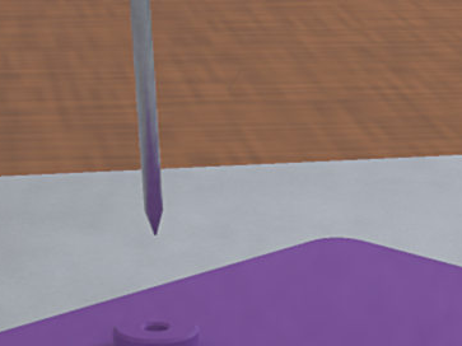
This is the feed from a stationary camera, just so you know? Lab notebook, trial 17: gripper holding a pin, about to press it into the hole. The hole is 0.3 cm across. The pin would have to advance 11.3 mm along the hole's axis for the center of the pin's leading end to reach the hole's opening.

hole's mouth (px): (155, 326)
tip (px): (155, 234)
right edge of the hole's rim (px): (168, 326)
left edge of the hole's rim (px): (143, 326)
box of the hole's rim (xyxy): [143, 322, 168, 330]
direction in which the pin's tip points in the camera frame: [0.06, 0.81, 0.59]
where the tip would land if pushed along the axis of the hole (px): (155, 326)
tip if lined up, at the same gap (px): (155, 234)
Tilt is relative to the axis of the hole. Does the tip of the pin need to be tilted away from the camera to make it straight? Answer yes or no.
no
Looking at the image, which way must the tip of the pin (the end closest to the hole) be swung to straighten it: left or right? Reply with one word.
left
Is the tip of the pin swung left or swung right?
It's swung right.
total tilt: 15°
